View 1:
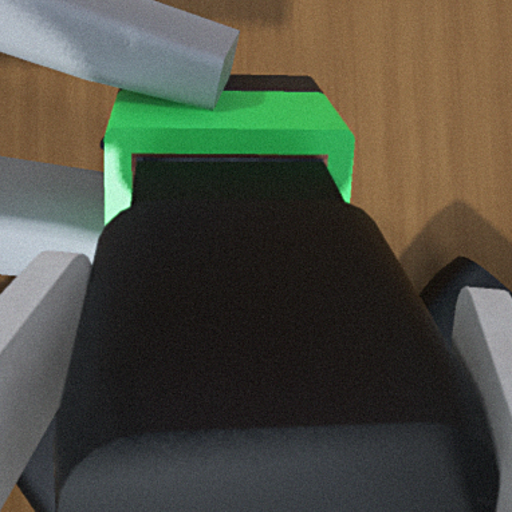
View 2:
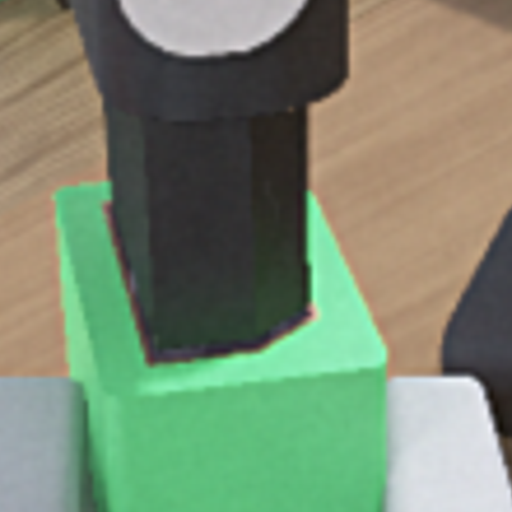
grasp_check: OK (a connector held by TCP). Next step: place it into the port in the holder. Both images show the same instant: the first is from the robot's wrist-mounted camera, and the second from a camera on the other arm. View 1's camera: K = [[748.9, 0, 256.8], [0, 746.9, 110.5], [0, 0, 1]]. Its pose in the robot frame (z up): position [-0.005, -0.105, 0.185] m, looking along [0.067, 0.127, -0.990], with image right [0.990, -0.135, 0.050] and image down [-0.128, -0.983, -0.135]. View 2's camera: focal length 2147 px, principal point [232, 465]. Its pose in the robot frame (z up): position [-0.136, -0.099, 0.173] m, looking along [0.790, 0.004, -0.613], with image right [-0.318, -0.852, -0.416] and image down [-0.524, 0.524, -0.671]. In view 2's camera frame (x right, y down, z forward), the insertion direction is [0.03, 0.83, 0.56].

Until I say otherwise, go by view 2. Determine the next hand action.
It's lined up and straight, so slide it straight in.
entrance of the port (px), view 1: [229, 200]
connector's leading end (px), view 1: [230, 203]
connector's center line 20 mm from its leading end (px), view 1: [242, 279]
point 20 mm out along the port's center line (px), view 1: [242, 275]
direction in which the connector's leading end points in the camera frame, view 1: [-0.10, -0.28, 0.95]
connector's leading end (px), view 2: [209, 261]
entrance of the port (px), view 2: [209, 269]
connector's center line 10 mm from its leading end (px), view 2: [204, 136]
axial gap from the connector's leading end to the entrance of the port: 0.7 mm
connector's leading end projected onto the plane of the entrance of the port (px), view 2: [210, 269]
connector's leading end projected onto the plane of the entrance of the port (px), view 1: [229, 200]
